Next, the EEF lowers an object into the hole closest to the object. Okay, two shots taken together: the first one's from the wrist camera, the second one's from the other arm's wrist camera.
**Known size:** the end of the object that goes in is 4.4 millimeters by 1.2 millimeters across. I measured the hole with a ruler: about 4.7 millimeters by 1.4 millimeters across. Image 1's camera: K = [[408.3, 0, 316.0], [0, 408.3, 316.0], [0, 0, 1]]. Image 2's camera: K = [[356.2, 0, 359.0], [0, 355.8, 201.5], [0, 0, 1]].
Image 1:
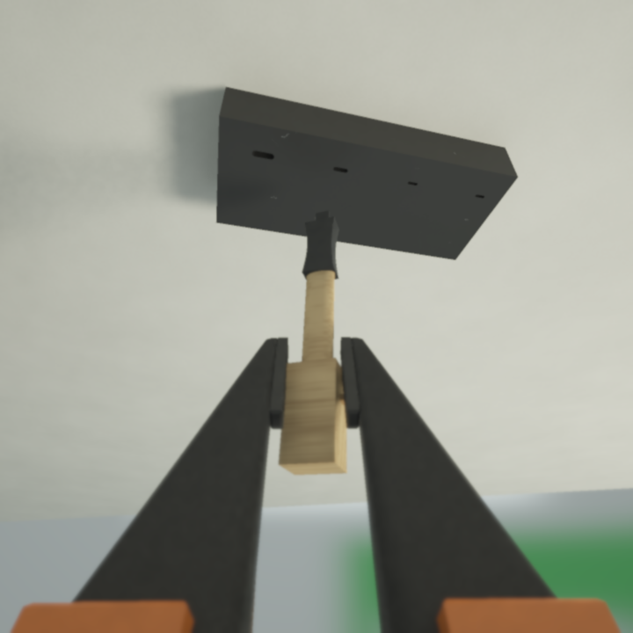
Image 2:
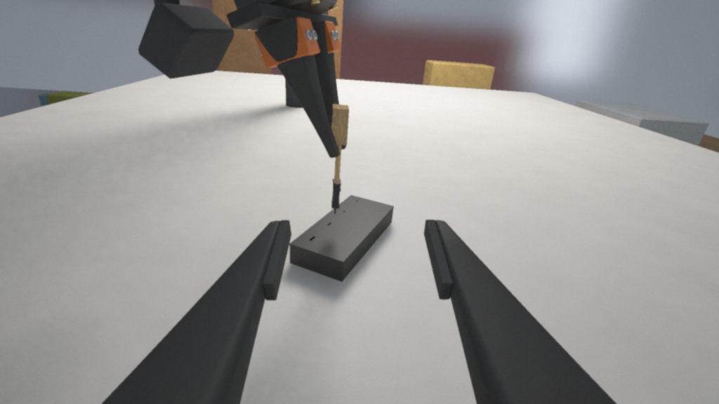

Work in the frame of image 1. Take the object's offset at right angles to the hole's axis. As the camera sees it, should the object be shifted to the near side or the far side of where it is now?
the near side
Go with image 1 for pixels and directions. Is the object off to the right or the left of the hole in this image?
The left
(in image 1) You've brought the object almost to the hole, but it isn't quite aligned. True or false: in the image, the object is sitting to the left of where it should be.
True
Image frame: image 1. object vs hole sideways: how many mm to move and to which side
5.9 mm, right
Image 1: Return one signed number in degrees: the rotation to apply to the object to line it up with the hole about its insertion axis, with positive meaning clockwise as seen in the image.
30
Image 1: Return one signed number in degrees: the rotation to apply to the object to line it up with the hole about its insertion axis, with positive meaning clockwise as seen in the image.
30
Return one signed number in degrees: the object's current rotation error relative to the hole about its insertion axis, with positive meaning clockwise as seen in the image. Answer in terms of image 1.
-30
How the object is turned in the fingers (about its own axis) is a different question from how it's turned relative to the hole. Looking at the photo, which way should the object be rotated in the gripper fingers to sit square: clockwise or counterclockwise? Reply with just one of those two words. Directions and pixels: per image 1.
clockwise
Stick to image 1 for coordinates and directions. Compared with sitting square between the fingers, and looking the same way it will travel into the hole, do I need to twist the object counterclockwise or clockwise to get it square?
clockwise
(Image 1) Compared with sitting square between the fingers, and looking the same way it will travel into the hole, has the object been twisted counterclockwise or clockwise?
counterclockwise
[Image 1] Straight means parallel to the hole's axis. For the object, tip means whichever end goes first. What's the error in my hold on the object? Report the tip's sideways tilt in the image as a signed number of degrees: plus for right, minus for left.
2°
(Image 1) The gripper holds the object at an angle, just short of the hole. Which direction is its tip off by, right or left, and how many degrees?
Right, 2 degrees
